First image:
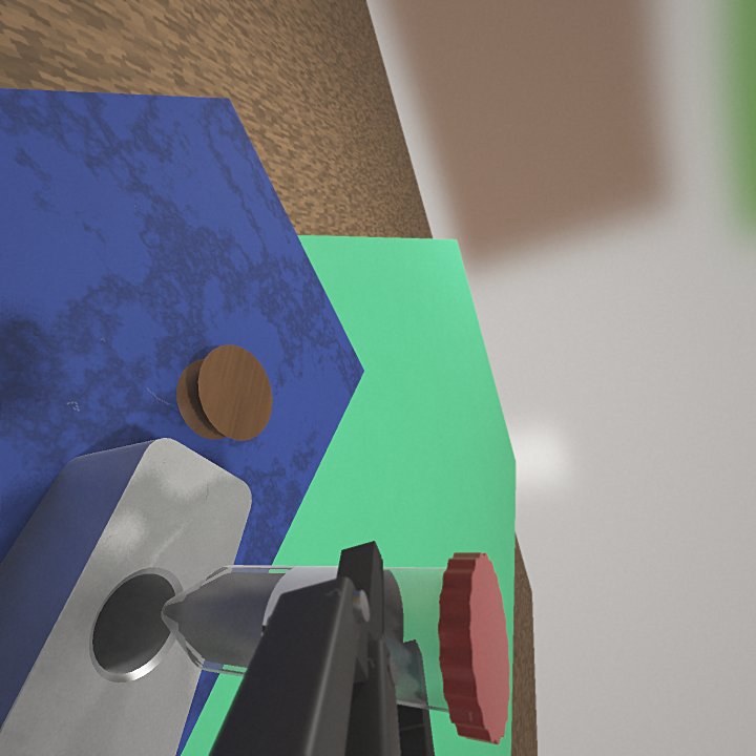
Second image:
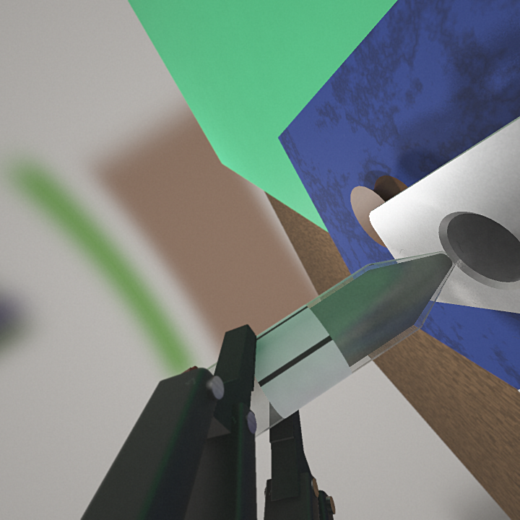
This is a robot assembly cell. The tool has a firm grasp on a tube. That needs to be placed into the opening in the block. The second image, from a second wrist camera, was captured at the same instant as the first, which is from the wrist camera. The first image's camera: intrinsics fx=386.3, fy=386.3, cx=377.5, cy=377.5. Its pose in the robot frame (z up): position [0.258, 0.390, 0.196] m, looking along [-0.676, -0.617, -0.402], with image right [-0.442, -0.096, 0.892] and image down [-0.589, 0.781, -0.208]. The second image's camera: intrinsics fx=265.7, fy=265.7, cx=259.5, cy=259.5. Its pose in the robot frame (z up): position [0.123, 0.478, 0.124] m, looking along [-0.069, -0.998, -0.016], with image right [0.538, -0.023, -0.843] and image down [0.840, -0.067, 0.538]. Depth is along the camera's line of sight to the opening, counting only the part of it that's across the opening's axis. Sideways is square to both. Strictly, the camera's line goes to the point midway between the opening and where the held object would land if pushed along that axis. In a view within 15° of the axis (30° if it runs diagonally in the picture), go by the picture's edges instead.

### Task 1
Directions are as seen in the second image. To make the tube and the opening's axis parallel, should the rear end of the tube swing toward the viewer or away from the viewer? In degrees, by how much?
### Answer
1 deg away

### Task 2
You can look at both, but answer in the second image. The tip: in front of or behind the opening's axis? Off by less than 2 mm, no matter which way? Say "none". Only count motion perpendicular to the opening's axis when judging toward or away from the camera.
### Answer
behind

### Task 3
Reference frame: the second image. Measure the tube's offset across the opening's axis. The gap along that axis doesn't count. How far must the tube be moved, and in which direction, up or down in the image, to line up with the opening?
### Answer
4 mm down

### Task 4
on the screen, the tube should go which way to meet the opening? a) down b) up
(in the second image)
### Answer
a
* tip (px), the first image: (170, 610)
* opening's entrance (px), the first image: (142, 621)
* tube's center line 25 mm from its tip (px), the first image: (223, 614)
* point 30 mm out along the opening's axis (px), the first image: (205, 625)
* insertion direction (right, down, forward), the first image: [-0.89, 0.21, 0.40]
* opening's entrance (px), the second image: (478, 251)
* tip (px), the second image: (446, 259)
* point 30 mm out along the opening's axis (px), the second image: (408, 296)
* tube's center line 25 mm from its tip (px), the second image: (391, 295)
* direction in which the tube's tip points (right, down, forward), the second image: [0.84, -0.54, 0.04]
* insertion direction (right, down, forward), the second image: [0.84, -0.54, 0.02]
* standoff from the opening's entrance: 9 mm
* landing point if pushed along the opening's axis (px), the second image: (466, 246)
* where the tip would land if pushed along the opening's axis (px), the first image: (153, 609)

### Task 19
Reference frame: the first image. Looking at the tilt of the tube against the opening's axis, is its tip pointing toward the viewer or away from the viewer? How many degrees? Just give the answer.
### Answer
0 deg
